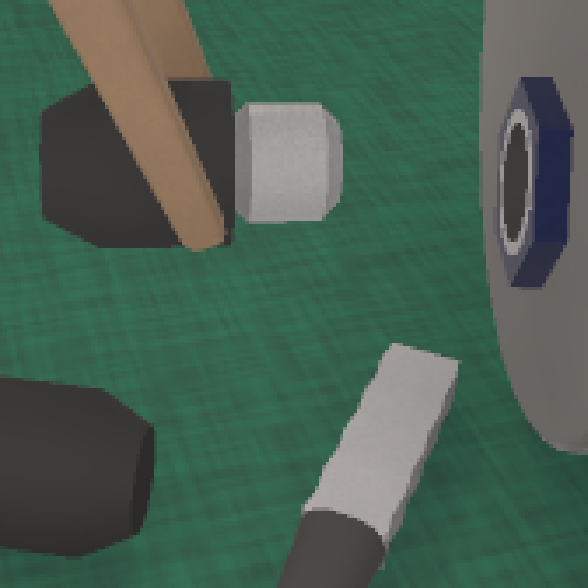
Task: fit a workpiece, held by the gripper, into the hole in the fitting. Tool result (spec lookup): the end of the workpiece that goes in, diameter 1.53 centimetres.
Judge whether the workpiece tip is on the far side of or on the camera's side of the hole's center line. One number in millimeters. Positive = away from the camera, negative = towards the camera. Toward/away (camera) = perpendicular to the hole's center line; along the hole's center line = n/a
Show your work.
Tip at x=336, y=161, hole at x=515, y=182
Gap along the axis ≈ 24.0 mm
Pushed straight in, it lands at x=521, y=168
Its miss has a component of 5.6 px towards the camera
Scale that way ≈ 1.62 px/mm
Offset = 5.6 / 1.62 = 3.5 mm
So: -3.5
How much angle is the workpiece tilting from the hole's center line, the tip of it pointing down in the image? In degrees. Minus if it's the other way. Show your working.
Tip at x=336, y=161
30 mm back along its center line: x=103, y=164
If it were straight, that would be at x=105, y=152
The difference has a component of 11.3 px down in the image
At about 7.74 px/mm, that's 11.3 / 7.74 = 1.5 mm
Its rear end leans asin(1.5 / 30) = 3° that way, so its tip points up in the image
So: -3
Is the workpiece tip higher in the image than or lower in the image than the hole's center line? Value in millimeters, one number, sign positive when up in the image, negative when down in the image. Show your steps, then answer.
Tip at x=336, y=161, hole at x=515, y=182
Gap along the axis ≈ 24.0 mm
Pushed straight in, it lands at x=521, y=168
Its miss has a component of 13.7 px up in the image
Scale that way ≈ 7.64 px/mm
Offset = 13.7 / 7.64 = 1.8 mm
So: +1.8
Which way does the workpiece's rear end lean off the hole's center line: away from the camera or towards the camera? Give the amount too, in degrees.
towards, 6°
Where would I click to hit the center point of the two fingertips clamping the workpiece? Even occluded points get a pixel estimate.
x=210, y=184
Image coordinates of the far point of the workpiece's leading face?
x=329, y=161
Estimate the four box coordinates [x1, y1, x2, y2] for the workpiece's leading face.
[329, 120, 342, 202]
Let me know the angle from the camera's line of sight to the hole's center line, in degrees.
78°
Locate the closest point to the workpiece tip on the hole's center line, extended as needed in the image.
x=333, y=175
